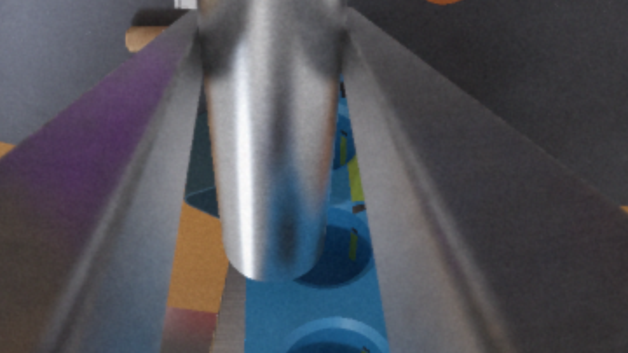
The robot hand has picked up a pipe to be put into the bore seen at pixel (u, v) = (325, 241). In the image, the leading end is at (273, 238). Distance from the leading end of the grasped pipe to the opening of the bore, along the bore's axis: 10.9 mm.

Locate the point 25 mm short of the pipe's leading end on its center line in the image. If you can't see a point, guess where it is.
(273, 177)
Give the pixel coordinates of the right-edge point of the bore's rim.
(373, 237)
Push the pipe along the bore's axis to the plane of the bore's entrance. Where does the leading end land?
(276, 260)
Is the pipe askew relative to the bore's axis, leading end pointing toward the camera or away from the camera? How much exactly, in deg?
0°
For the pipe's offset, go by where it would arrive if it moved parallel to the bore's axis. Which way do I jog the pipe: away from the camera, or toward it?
away
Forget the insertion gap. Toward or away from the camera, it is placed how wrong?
Too much toward the camera
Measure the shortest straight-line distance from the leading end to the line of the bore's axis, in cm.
1.35
